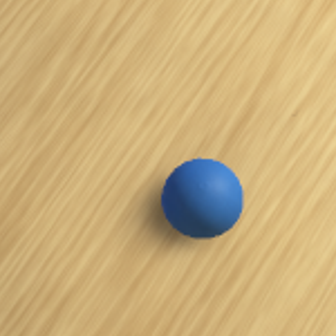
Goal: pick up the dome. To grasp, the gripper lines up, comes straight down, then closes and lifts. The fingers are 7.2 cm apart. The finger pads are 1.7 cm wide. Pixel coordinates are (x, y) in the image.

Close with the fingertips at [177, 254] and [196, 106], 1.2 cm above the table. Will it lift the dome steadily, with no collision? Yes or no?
No
